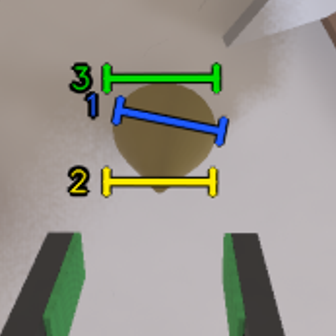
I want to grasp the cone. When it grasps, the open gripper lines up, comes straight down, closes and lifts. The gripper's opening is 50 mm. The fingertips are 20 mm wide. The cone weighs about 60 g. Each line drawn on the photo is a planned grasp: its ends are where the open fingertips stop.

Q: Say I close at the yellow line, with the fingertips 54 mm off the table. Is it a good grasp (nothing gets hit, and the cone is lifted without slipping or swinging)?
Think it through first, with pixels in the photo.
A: Open fingertips: (106, 181) and (212, 182)
Way in: clear.
The fingers overlap it by 8 mm from their tips.
Width at the pads: 11 mm
Once gripped, the pads press on it about 25° from head-on.
Weight: about 60 g
Center of mass: (163, 144), 0 mm horizontally from the middle of where it's gripped
The pads can hold that.
Answer: Yes.
